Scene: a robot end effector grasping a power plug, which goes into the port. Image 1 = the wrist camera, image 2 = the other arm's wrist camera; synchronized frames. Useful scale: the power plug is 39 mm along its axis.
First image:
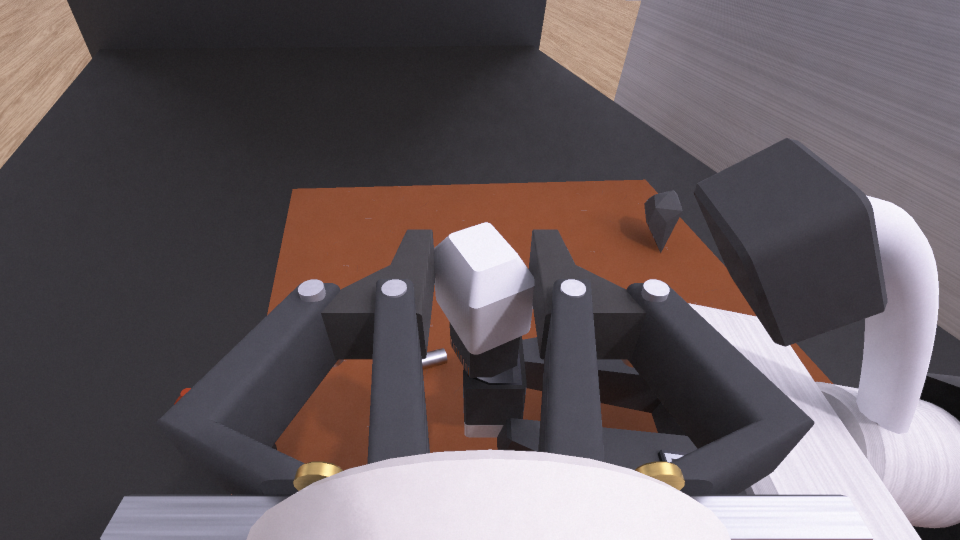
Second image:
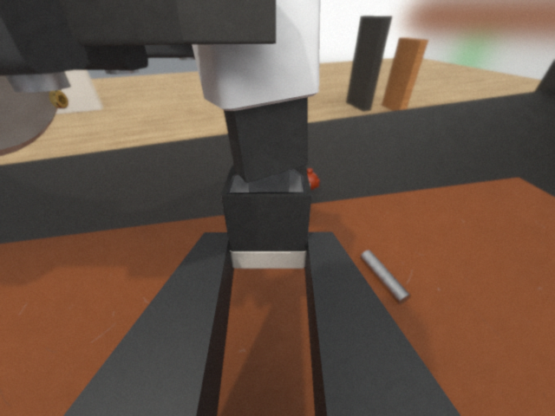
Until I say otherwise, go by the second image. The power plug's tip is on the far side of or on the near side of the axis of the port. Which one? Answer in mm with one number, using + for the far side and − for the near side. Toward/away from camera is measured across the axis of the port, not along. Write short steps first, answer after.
The second image: leading end at [267, 164], port at [267, 179]
The first image: leading end at [481, 352], port at [493, 357]
Let g be the gap along the axis, d the offset away from the second image's camera, and s the offset to the right in the second image
s ≈ 0.0 mm
In the second image it looks 3.7 mm out along the axis: 0.88 g + 0.47 d = 3.7
In the first image it looks -3.5 mm across the axis (right is positive): -0.99 d - 0.11 s = -3.5
Solving: g = 2.3 mm, d = 3.5 mm
=> 3.5
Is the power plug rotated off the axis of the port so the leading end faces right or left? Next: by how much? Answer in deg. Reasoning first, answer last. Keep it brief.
Leading end at [267, 164]
20 mm back along its center line: [258, 78]
If it were straight, that would be at [264, 78]
The difference has a component of 6.3 px left
At about 4.7 px/mm, that's 6.3 / 4.7 = 1.3 mm
Its rear end leans asin(1.3 / 20) = 4° that way, so its leading end points right
=> 4° right
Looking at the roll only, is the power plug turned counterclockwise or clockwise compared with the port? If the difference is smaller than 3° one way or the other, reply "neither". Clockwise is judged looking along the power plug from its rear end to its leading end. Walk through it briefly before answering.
Across its leading end, its midline runs from [236, 173] to [294, 157]
Matched to the port, that would run from [235, 167] to [299, 162]
So it's rolled about 28° counterclockwise
=> Counterclockwise
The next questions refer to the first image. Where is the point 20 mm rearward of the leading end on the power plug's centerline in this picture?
[481, 303]
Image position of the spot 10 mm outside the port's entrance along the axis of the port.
[494, 333]
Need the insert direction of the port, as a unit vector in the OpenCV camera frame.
[0.00, 0.76, 0.65]
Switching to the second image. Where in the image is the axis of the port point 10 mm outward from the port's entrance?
[266, 140]
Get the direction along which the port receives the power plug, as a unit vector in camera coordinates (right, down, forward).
[0.00, 0.82, 0.57]
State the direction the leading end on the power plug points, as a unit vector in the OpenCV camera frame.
[0.07, 0.82, 0.57]
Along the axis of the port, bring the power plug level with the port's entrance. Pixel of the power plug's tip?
[267, 172]
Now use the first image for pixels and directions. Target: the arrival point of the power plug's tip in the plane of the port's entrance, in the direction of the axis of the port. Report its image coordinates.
[481, 358]
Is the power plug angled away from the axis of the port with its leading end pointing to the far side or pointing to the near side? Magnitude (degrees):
4° to the far side
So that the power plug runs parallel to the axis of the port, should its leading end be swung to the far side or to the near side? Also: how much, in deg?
4° to the near side
